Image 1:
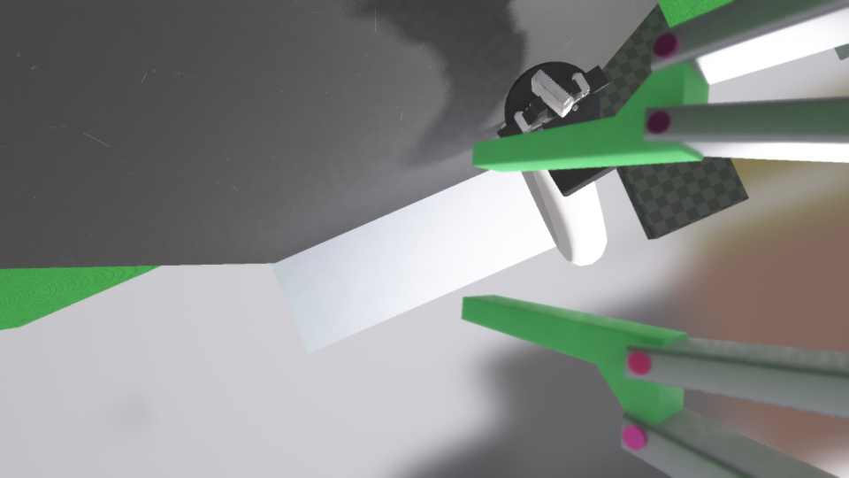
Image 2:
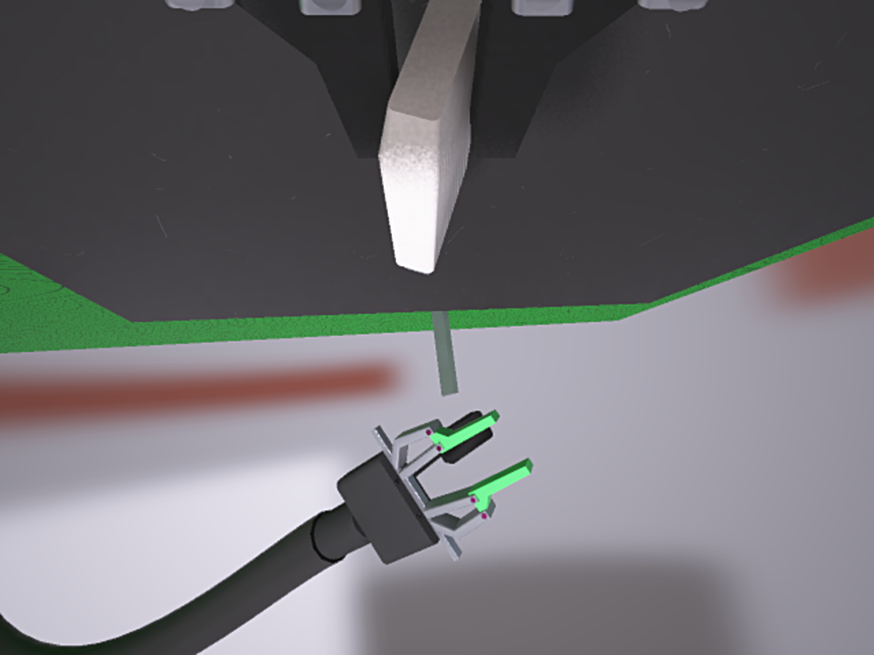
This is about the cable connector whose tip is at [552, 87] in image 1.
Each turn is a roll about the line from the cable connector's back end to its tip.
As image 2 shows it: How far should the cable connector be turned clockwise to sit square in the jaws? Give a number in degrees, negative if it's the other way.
-16

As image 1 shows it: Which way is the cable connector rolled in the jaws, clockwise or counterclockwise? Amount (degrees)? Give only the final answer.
16° counterclockwise

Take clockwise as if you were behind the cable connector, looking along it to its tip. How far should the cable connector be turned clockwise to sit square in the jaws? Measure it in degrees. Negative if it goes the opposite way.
-16
